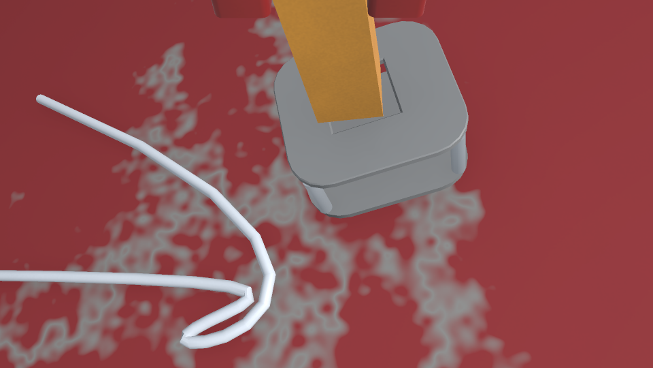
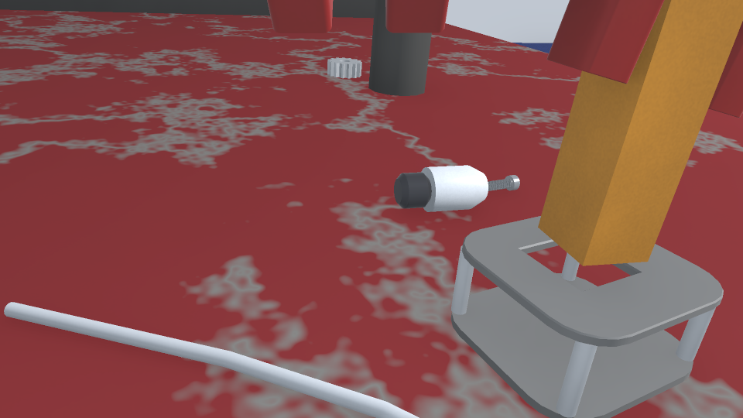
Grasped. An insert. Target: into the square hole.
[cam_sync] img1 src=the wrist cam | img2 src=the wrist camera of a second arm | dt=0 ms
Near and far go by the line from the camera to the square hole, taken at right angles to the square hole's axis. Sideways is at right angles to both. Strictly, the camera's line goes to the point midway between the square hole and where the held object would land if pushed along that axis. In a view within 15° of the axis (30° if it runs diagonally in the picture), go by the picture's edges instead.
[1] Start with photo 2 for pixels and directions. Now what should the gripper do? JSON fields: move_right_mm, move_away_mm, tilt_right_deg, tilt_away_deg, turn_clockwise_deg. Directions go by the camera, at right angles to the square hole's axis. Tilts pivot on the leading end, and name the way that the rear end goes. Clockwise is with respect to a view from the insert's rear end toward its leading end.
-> {"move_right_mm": -2.0, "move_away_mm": 4.5, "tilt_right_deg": -2, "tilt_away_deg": -2, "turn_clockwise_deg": -12}
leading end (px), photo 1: (349, 92)
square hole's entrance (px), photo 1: (358, 94)
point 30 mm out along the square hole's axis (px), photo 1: (340, 35)
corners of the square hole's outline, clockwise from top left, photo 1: (319, 79), (382, 58), (401, 111), (332, 133)
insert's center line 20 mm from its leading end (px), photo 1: (339, 52)
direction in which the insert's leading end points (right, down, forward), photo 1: [0.18, 0.43, 0.89]
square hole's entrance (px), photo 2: (578, 259)
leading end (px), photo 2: (590, 243)
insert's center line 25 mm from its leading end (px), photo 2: (618, 160)
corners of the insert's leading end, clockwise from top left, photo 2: (537, 227), (597, 225), (647, 261), (582, 265)
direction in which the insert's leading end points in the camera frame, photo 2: [-0.12, 0.90, 0.43]
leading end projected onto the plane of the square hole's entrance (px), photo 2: (583, 268)
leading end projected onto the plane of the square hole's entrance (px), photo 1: (354, 106)
